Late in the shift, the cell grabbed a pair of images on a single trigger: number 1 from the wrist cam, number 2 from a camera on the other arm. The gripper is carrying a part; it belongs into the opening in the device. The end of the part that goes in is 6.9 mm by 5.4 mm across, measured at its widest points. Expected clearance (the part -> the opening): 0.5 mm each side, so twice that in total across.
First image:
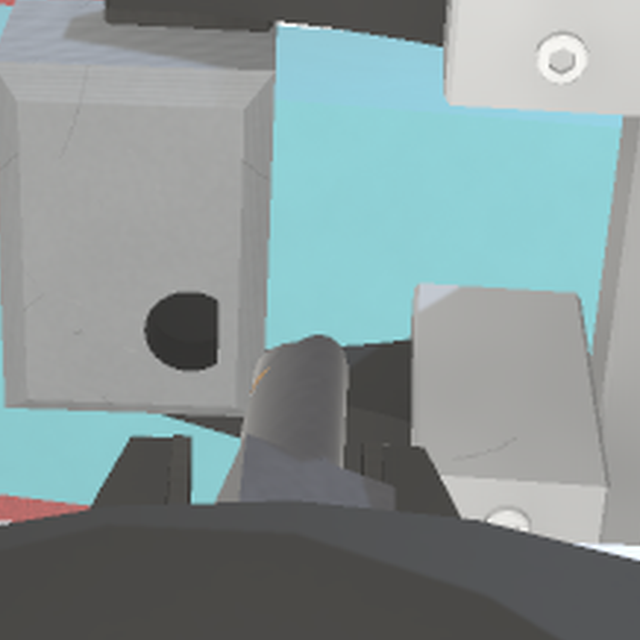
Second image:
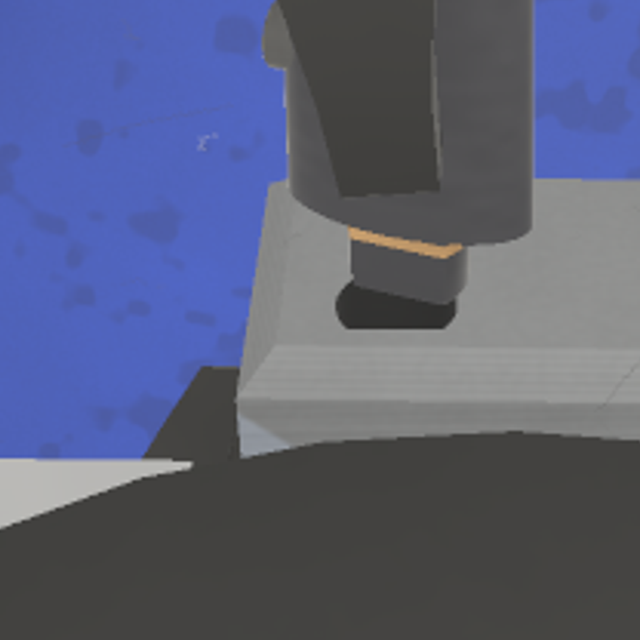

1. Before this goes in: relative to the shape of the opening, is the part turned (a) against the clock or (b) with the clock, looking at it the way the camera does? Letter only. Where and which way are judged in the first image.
b
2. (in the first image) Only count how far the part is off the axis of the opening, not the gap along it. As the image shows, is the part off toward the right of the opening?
Yes
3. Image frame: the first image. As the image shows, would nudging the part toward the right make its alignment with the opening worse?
Yes
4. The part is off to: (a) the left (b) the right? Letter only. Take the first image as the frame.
b
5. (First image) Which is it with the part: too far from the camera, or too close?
Too close to the camera, 1.5 mm.
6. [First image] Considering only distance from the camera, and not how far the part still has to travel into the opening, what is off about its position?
It is too close to the camera
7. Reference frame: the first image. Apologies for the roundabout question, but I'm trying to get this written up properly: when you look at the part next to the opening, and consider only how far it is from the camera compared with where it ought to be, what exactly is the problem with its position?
It's too close to the camera
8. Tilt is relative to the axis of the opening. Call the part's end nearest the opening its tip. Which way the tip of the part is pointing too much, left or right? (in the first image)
It points too much to the right.
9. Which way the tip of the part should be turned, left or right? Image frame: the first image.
It should be turned to the left.
